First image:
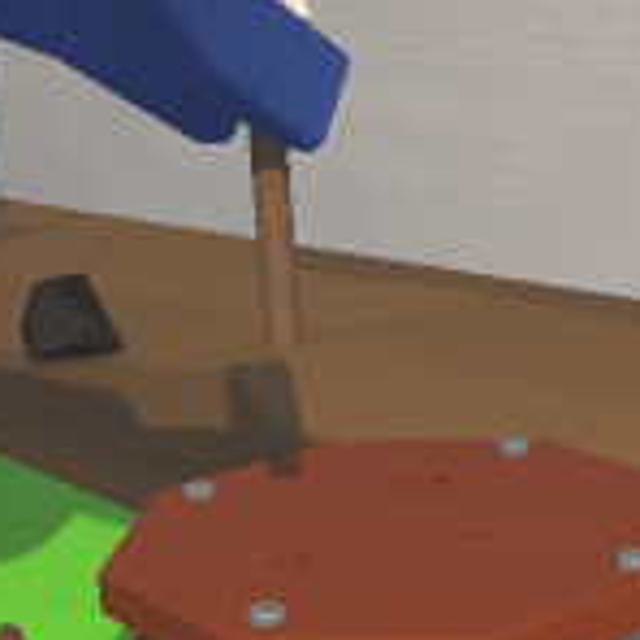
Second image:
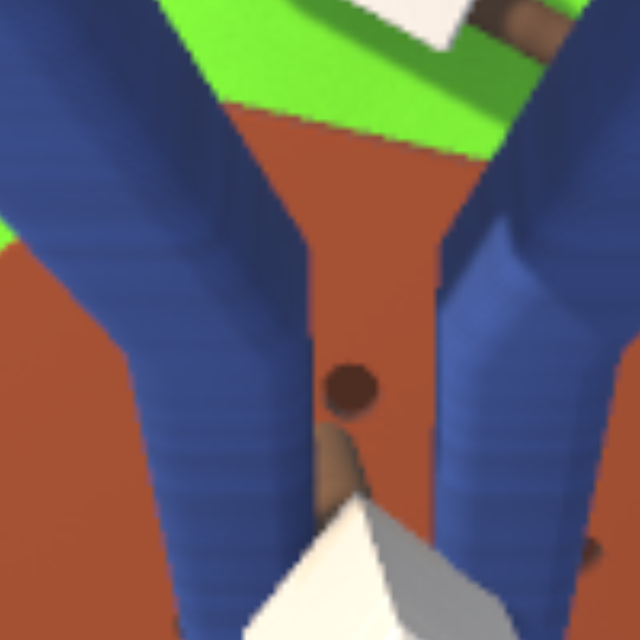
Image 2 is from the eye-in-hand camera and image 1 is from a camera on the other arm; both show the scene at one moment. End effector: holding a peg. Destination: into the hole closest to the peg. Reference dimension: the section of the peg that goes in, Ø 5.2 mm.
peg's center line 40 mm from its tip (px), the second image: (367, 602)
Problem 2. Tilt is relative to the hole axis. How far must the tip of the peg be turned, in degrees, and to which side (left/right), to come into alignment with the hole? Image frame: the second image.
5 degrees, right
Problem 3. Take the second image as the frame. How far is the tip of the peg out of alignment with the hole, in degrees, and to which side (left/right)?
5 degrees, left
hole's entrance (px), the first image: (290, 562)
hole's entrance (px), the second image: (350, 392)
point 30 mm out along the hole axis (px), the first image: (274, 361)
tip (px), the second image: (325, 453)
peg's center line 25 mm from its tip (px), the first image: (269, 160)
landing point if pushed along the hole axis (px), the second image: (333, 398)
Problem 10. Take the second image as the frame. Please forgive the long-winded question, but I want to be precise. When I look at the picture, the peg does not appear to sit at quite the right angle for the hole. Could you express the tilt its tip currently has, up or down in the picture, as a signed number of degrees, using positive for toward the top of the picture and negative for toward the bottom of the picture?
+5°
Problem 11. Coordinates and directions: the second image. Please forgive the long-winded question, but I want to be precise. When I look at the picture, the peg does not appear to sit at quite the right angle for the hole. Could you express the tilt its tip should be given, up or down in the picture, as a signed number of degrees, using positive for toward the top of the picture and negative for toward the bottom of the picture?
-5°
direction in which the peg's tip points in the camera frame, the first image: [0.08, 0.96, 0.28]
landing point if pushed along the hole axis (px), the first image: (301, 563)
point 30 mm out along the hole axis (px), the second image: (346, 442)
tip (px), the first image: (284, 344)
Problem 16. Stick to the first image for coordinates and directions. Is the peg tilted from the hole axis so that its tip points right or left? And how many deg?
0 degrees
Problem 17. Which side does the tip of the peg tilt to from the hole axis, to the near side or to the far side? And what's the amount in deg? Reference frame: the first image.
near side, 7 degrees
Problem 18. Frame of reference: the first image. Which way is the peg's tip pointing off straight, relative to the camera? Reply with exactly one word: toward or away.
toward
